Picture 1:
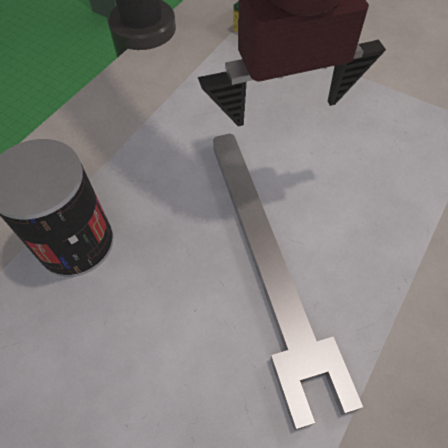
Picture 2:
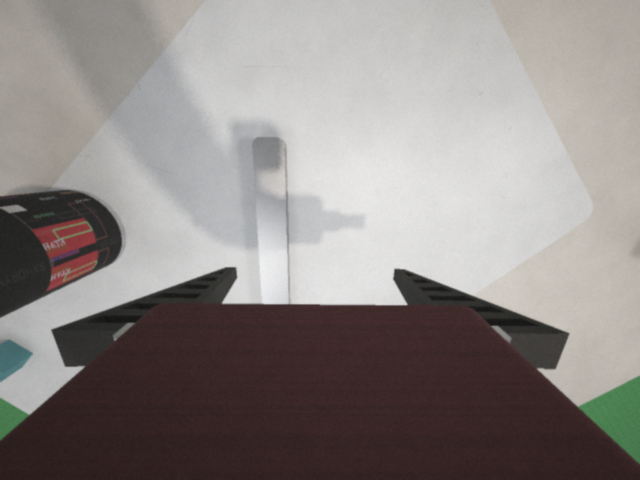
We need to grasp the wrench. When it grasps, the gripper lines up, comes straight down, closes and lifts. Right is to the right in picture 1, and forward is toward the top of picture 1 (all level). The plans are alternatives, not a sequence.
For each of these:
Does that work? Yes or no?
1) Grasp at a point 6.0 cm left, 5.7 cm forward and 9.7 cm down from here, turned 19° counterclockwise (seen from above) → No
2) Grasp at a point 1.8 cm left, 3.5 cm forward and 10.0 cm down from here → No
